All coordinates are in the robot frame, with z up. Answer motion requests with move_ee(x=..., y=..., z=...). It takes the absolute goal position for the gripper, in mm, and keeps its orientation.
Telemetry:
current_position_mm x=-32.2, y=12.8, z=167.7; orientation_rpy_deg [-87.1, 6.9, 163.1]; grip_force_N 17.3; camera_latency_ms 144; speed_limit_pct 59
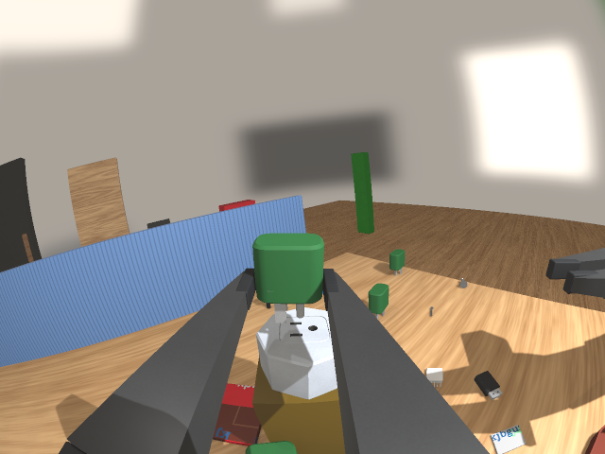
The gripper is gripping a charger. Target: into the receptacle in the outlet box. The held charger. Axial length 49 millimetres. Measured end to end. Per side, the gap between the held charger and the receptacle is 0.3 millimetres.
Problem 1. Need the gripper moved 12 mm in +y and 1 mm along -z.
move_ee(x=-32.2, y=24.8, z=166.7)
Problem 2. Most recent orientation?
[-87.1, 6.9, 163.1]
